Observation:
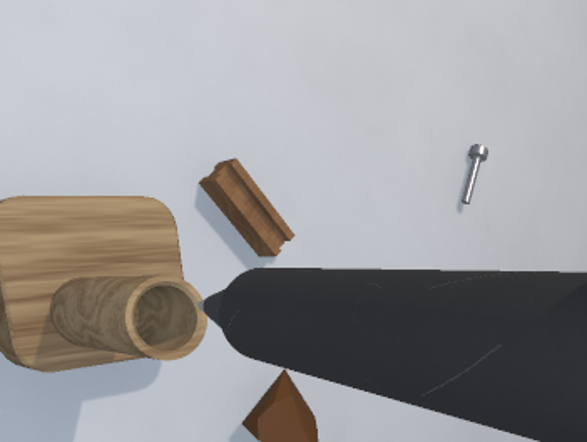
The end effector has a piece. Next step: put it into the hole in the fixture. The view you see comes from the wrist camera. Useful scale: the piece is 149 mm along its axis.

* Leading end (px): (201, 305)
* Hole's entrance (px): (168, 318)
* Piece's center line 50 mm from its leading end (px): (300, 319)
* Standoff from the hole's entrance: 34.9 mm
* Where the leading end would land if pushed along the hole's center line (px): (134, 302)
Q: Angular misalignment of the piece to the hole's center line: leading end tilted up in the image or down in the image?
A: Up
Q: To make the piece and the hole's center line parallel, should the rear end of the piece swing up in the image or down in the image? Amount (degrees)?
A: Up, 2°
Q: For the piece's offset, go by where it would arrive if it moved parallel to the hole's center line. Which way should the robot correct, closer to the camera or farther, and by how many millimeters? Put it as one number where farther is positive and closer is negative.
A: +9.0 mm
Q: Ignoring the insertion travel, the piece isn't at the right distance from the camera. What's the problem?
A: It's too close to the camera.
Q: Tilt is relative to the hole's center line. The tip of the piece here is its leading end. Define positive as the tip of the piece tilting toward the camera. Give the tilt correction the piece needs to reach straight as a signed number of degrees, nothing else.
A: 9
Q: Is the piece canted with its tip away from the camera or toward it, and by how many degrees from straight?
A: Tip away from the camera, 9°
